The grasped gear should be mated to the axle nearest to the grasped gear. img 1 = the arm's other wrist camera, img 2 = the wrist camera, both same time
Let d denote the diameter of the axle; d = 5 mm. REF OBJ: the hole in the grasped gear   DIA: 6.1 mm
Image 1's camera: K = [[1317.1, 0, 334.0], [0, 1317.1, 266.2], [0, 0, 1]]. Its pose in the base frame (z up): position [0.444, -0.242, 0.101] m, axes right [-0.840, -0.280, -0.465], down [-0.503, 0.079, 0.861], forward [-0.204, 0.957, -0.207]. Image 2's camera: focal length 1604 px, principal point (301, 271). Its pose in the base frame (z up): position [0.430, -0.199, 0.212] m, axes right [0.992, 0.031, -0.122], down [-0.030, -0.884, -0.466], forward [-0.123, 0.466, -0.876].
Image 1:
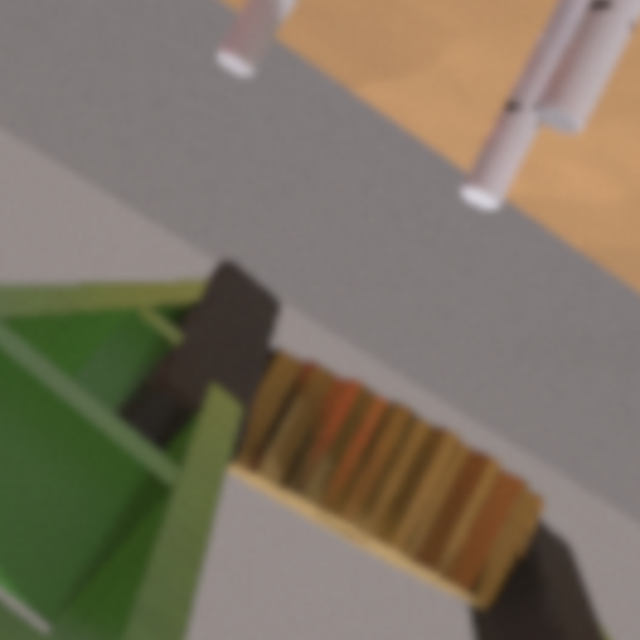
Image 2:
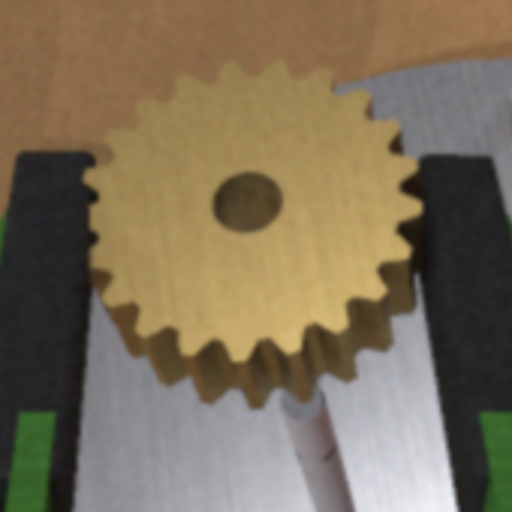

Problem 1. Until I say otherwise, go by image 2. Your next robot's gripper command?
It's lined up and straight, so guide it straight on.
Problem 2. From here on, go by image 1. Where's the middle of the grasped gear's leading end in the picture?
(394, 426)
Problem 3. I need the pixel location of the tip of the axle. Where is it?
(556, 121)
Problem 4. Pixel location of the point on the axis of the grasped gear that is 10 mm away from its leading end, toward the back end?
(341, 527)
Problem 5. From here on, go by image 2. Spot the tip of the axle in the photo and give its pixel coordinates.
(302, 401)
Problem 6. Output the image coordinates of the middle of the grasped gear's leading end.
(263, 259)
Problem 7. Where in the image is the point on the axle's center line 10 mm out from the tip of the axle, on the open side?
(290, 362)
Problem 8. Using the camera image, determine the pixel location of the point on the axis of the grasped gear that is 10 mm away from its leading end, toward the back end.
(247, 203)
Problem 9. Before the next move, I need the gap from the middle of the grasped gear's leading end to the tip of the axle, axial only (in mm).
32.5 mm
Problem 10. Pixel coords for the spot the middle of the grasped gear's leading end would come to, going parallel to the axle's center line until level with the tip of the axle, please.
(306, 401)
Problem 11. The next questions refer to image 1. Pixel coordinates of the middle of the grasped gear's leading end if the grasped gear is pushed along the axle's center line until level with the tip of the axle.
(552, 118)
